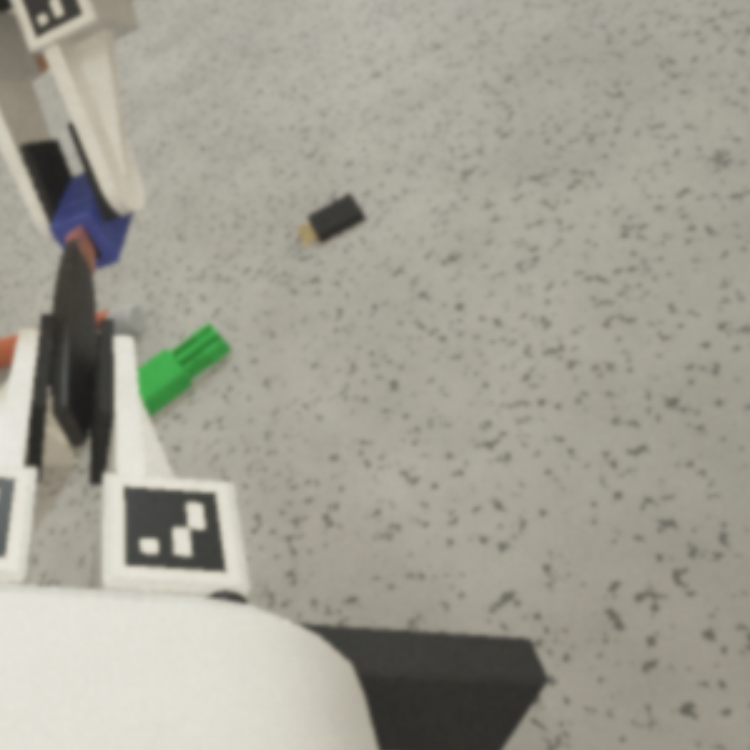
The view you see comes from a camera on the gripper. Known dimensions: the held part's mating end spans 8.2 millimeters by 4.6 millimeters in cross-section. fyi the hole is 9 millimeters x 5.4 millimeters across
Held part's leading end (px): (79, 243)
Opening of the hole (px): (83, 245)
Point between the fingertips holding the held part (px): (74, 351)
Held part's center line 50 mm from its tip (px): (72, 375)
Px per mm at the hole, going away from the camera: 3.6
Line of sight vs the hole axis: 36.9°
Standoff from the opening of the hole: 0.8 mm
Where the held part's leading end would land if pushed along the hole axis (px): (80, 240)
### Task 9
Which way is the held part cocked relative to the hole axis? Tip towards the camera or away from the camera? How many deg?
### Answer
Away, 11.3°
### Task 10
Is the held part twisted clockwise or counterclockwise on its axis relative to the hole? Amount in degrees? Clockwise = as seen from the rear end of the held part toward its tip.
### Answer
Clockwise, 5.9°
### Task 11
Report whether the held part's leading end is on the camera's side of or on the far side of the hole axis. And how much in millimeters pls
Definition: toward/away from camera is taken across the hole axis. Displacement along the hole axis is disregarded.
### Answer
Camera's side, 0.9 mm
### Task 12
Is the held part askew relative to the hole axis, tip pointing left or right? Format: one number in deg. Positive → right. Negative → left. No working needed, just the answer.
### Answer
-8.1
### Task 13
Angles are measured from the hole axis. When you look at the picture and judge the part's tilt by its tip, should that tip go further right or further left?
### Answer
The tip should go further right.
